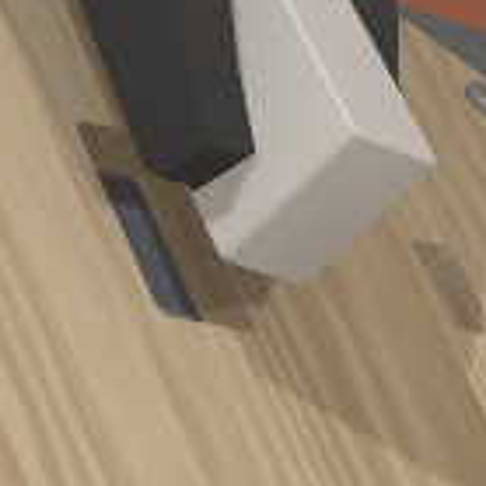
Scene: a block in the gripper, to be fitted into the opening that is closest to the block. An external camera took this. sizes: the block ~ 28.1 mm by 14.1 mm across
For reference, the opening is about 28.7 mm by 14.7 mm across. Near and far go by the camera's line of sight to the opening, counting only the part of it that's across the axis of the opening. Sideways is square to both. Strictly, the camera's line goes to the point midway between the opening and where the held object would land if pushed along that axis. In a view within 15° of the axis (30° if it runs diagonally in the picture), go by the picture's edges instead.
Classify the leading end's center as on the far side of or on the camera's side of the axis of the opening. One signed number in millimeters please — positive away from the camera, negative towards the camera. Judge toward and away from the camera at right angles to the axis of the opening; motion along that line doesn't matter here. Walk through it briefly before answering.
Leading end at (217, 179), opening at (164, 224)
Gap along the axis ≈ 9.2 mm
Pushed straight in, it lands at (169, 233)
Its miss has a component of 4.0 px towards the camera
Scale that way ≈ 4.5 px/mm
Offset = 4.0 / 4.5 = 0.9 mm
=> -0.9
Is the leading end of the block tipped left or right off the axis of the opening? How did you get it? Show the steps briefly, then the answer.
Leading end at (217, 179)
20 mm back along its center line: (341, 59)
If it were straight, that would be at (329, 55)
The difference has a component of 12.2 px right
At about 9.45 px/mm, that's 12.2 / 9.45 = 1.3 mm
Its back end leans asin(1.3 / 20) = 4° that way, so its leading end points left
=> left
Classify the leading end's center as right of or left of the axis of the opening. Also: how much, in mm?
right, 1.0 mm
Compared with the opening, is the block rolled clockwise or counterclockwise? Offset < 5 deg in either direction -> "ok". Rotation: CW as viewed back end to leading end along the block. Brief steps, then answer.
Across its leading end, its midline runs from (174, 87) to (264, 276)
Matched to the opening, that would run from (173, 87) to (265, 276)
So it's rolled about 1° clockwise
=> ok
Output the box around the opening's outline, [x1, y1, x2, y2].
[72, 118, 259, 333]
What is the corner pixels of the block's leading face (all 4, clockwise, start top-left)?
(130, 70), (216, 103), (307, 290), (219, 261)
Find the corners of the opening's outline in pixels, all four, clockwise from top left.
(72, 118), (169, 142), (259, 333), (159, 314)
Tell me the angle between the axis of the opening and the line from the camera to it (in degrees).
60 deg
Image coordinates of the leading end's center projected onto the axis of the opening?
(213, 170)
